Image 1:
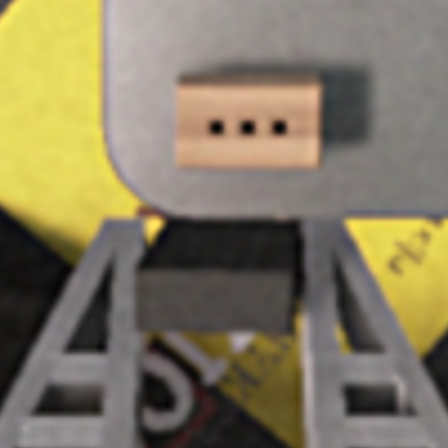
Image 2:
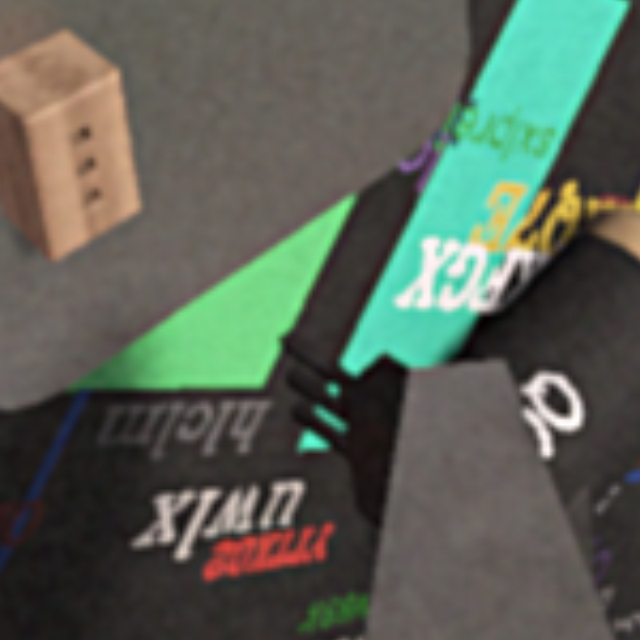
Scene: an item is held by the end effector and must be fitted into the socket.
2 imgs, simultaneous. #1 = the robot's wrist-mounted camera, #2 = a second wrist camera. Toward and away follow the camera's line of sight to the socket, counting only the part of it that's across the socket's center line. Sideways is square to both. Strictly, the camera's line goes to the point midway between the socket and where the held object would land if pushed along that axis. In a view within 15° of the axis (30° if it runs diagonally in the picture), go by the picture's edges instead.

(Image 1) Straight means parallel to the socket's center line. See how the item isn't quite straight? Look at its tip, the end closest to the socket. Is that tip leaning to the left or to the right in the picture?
Right
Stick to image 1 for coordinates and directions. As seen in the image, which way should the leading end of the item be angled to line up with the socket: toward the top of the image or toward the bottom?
top
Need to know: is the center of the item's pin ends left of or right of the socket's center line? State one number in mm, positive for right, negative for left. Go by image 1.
-1.2
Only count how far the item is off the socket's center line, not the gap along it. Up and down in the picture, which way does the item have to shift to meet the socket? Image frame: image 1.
Up
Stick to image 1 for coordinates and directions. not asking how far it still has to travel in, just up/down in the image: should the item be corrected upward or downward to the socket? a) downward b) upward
b
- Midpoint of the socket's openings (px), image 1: (249, 127)
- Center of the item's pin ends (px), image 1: (241, 223)
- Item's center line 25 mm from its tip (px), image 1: (215, 296)
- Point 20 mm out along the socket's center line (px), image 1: (252, 168)
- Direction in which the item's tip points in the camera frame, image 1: [0.09, 0.03, 1.00]
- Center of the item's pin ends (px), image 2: (290, 374)
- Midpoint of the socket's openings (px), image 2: (87, 169)
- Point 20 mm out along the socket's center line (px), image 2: (223, 287)
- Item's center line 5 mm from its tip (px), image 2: (336, 407)
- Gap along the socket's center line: 31.5 mm
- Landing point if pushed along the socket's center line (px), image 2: (62, 171)
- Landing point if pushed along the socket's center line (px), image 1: (238, 148)
